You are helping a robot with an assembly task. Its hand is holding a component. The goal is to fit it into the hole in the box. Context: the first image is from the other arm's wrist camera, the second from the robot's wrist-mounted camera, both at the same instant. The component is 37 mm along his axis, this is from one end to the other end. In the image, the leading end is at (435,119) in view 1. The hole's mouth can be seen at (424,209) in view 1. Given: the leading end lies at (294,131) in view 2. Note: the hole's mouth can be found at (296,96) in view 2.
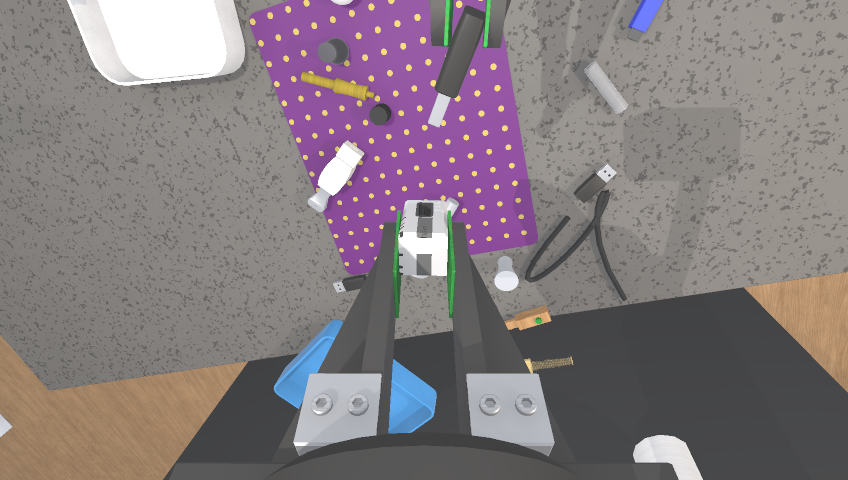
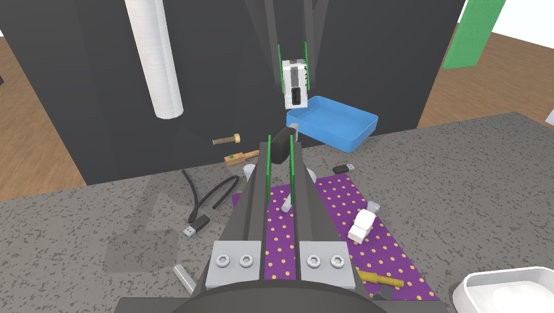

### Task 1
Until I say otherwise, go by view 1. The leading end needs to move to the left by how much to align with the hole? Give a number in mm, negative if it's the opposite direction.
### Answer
3.5
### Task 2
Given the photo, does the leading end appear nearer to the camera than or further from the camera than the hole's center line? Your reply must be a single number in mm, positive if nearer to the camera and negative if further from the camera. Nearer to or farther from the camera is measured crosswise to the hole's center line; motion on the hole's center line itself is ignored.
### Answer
-10.5
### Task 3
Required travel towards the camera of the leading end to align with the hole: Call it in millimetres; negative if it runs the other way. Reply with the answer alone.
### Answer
10.5
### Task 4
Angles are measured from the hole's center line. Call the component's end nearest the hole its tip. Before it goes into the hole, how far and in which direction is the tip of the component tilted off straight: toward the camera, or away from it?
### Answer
13.9° away from the camera
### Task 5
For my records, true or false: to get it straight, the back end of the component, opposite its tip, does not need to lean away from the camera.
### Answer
False
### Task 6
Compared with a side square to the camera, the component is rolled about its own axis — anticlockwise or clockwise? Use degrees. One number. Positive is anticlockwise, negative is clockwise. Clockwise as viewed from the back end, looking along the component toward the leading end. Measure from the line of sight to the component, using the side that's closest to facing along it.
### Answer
1.0
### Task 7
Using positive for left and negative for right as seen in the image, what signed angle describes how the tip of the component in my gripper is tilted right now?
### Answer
18.4°
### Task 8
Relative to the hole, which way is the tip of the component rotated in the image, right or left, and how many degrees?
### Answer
Left, 18.4 degrees
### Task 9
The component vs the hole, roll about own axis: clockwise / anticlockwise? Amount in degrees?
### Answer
4.7° clockwise
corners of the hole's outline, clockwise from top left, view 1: (419,203), (431,203), (430,215), (417,215)
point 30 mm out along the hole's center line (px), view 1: (425,129)
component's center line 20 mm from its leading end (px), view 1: (455,66)
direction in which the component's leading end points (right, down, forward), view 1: [-0.32, 0.71, 0.63]
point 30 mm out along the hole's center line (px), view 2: (299,116)
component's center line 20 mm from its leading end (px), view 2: (285,142)
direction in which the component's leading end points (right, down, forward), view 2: [0.33, -0.40, 0.85]
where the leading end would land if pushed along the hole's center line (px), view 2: (292,109)
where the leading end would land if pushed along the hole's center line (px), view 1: (433,199)
